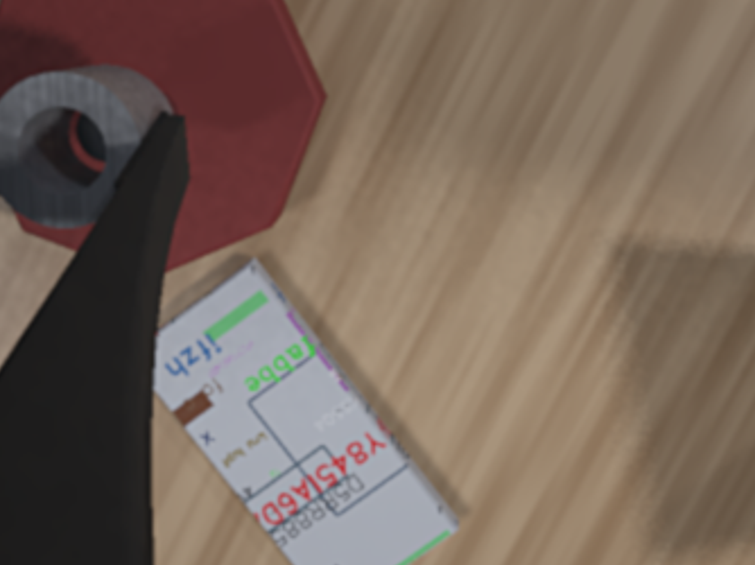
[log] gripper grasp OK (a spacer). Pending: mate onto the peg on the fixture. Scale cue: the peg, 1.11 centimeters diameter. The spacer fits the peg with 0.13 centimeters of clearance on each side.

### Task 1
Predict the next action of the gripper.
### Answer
It's lined up and straight, so guide it straight on.
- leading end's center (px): (108, 133)
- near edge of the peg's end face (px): (136, 120)
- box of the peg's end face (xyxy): [76, 100, 138, 162]
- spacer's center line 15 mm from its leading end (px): (71, 147)
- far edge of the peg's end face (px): (78, 141)
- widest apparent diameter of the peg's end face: 64 px
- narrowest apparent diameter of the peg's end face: 61 px
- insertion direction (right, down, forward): [0.01, -0.08, 1.00]
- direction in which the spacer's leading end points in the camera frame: [0.01, -0.09, 1.00]

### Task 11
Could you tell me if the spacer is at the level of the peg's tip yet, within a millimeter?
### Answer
yes
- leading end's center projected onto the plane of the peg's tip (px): (108, 133)
